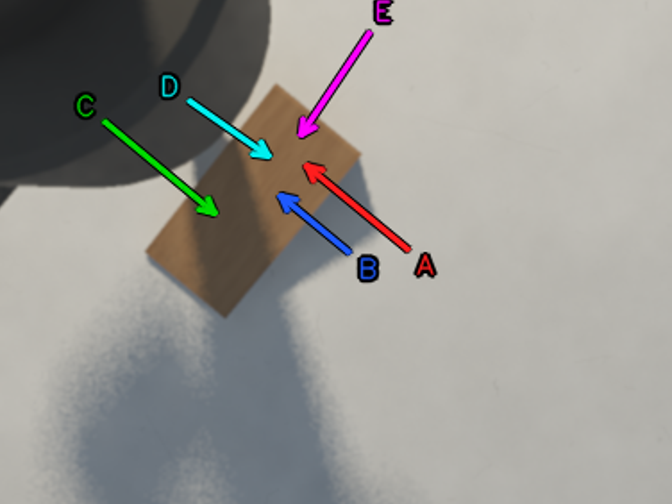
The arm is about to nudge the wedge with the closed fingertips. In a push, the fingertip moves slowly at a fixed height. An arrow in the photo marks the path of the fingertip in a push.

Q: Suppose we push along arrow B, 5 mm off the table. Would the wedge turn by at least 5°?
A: No
